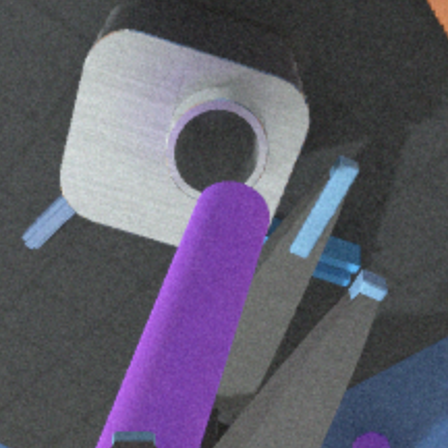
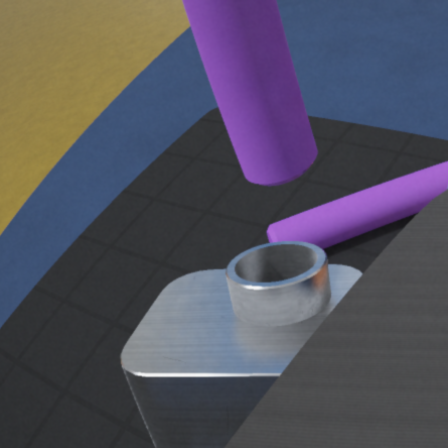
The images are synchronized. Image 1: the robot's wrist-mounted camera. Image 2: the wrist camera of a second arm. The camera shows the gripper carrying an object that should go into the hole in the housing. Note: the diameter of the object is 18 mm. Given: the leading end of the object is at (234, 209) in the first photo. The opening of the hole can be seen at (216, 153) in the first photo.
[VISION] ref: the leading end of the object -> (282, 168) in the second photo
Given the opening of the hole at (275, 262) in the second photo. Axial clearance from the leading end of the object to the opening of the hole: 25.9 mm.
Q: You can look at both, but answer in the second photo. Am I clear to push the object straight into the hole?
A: Not yet. Tilt the object's rear end 11.3 degrees to the right and 14.0 degrees away from the viewer, pivoting on its tip. Shift the object 4.8 mm to the left and 4.6 mm away from the viewer. Then slide it straight in.
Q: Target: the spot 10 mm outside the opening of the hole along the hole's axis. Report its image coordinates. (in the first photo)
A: (216, 166)
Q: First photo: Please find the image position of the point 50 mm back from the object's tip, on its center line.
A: (182, 354)
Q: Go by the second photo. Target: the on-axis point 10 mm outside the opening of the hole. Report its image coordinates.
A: (270, 226)
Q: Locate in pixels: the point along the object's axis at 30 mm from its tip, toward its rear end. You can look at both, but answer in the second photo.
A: (245, 51)
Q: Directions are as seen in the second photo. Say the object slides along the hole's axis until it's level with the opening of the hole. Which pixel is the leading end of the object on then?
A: (295, 266)
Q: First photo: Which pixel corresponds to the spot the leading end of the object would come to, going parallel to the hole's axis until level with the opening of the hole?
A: (233, 172)
